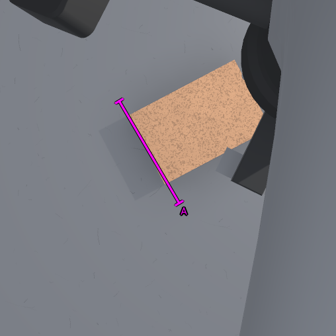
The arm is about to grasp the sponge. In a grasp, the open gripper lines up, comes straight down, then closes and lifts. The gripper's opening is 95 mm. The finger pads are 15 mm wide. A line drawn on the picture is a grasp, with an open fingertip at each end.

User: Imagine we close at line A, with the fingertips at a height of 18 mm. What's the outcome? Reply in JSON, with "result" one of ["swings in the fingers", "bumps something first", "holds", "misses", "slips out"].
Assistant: {"result": "holds"}
